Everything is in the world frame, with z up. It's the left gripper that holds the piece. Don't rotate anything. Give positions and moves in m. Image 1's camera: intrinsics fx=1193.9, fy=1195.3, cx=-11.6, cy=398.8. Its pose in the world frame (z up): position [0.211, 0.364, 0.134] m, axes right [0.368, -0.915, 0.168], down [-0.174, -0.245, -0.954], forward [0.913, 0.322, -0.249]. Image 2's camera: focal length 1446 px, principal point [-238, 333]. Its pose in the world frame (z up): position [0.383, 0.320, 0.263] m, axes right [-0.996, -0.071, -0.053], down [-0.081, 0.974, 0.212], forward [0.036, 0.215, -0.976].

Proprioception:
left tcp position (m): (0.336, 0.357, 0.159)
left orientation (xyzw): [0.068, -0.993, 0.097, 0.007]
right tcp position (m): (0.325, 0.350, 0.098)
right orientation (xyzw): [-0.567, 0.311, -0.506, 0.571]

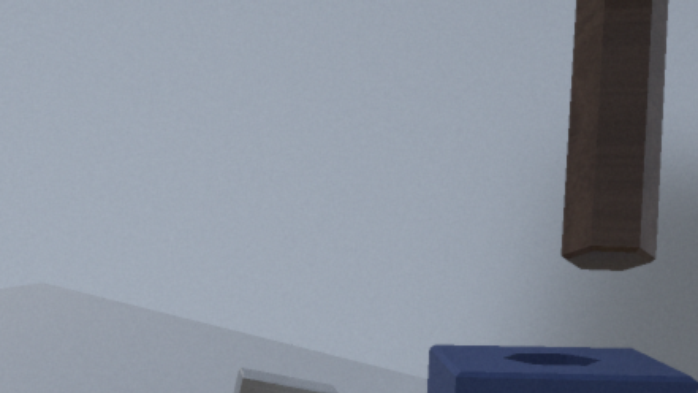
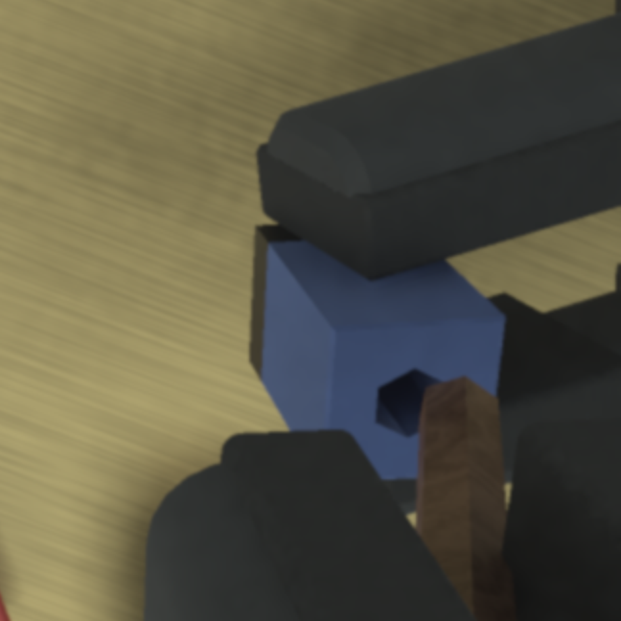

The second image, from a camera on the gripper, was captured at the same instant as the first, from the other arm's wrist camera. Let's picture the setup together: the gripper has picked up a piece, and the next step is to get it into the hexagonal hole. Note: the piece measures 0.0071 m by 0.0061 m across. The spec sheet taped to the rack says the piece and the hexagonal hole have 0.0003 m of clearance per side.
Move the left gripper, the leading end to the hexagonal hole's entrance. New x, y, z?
(0.337, 0.359, 0.150)
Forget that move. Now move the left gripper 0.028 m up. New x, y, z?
(0.336, 0.357, 0.187)
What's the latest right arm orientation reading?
[-0.567, 0.311, -0.506, 0.571]
